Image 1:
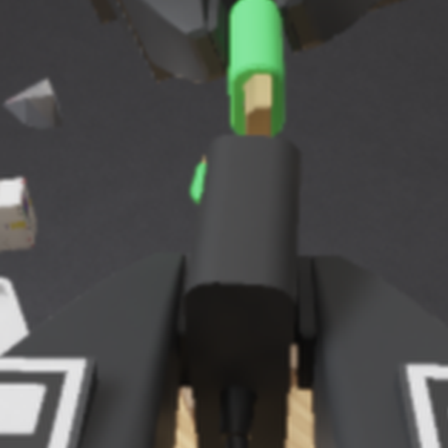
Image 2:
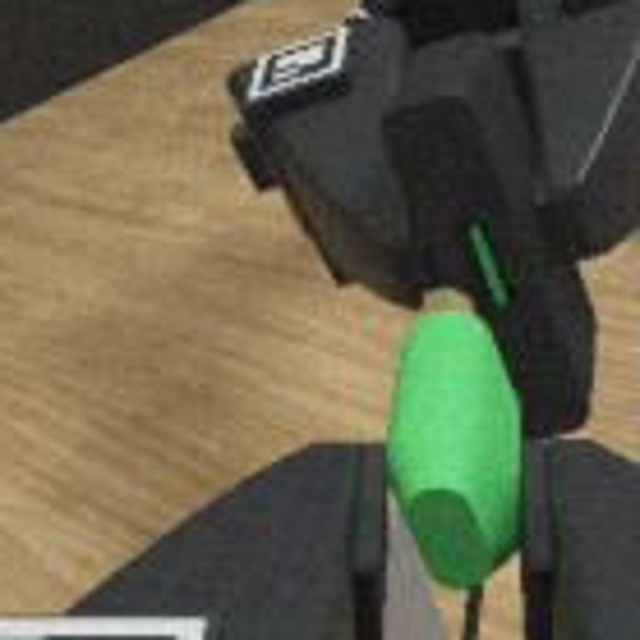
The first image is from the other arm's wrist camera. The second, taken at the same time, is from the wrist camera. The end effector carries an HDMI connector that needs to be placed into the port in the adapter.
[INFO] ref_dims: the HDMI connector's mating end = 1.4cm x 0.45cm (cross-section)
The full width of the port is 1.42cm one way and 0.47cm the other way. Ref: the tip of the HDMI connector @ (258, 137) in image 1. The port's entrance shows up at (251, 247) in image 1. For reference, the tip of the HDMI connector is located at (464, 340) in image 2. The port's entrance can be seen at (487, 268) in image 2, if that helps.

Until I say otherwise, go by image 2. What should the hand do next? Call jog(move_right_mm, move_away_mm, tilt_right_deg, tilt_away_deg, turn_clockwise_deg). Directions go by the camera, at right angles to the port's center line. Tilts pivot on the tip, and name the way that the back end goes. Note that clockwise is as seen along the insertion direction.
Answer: jog(0.4, 1.7, -5, 1, 0)
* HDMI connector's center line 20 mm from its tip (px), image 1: (256, 68)
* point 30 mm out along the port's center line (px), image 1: (263, 118)
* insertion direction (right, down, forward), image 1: [-0.07, 0.68, -0.73]
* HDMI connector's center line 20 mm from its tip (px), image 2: (457, 435)
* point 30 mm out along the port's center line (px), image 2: (457, 383)
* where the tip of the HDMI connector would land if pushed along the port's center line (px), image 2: (487, 255)
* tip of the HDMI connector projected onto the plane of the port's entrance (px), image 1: (248, 240)
